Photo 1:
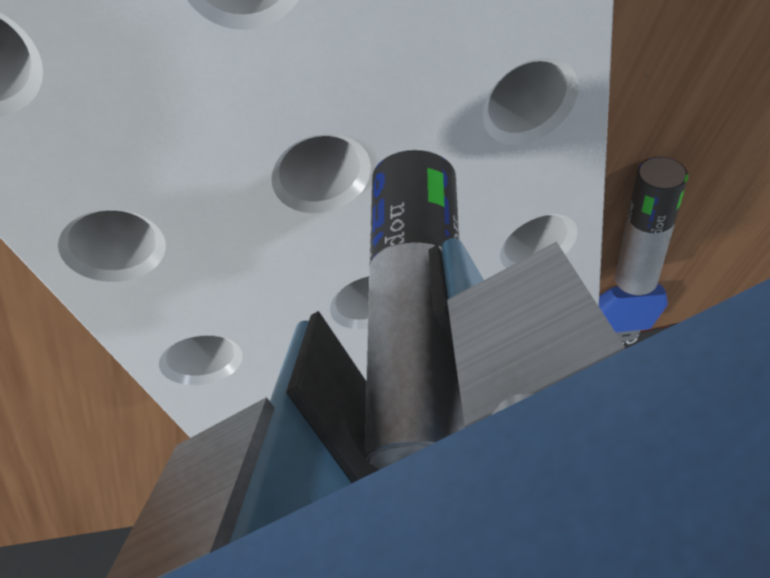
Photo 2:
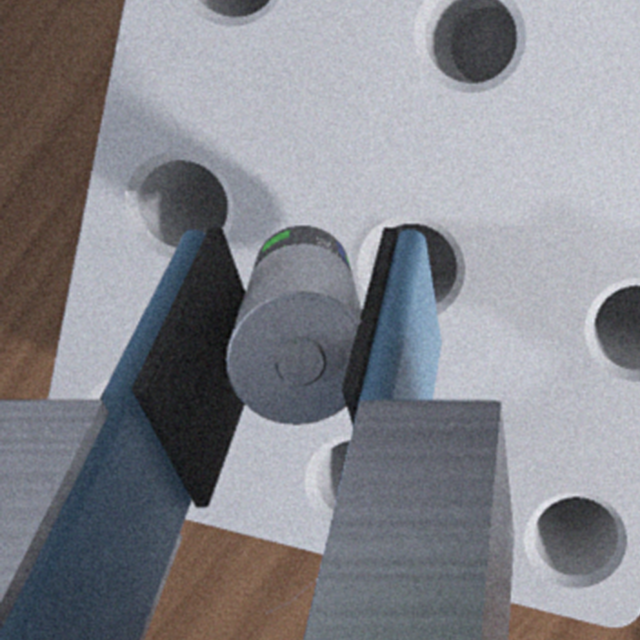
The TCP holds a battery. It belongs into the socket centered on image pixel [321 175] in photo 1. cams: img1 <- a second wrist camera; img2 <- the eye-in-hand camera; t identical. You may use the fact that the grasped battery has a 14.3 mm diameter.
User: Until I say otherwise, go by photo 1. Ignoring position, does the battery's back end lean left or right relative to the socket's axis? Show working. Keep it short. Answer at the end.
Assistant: Leading end at (413, 177)
30 mm back along its center line: (415, 332)
If it were straight, that would be at (472, 311)
The difference has a component of 59.6 px left
At about 6.85 px/mm, that's 59.6 / 6.85 = 8.7 mm
Its back end leans asin(8.7 / 30) = 17° that way, so its leading end points right
So: left
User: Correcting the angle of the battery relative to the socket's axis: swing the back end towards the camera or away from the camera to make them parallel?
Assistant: towards
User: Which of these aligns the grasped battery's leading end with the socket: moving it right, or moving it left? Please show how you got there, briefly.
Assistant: Leading end at (413, 177), socket at (321, 175)
Gap along the axis ≈ 10.5 mm
Pushed straight in, it lands at (397, 139)
Its miss has a component of 83.3 px right
Scale that way ≈ 5.56 px/mm
Offset = 83.3 / 5.56 = 15.0 mm
So: left
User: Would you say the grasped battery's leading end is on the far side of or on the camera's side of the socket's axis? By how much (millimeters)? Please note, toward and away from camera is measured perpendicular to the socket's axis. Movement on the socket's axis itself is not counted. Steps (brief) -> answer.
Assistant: Photo 1: leading end at (413, 177), socket at (321, 175)
Photo 2: leading end at (302, 269), socket at (411, 268)
Let g be the gap along the axis, d the offset away from photo 1's camera, and s the offset to the right in photo 1
s ≈ 15.0 mm
In photo 1 it looks 4.9 mm out along the axis: 0.66 g + 0.75 d - 0.06 s = 4.9
In photo 2 it looks 11.8 mm out along the axis: 0.27 g - 0.81 d + 0.51 s = 11.8
Solving: g = 10.6 mm, d = -1.6 mm
So: 1.6 mm to the camera's side
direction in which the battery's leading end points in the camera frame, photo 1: [0.01, -0.85, 0.53]
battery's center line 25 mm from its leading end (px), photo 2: (302, 305)
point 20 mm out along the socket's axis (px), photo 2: (384, 295)
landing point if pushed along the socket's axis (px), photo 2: (322, 257)
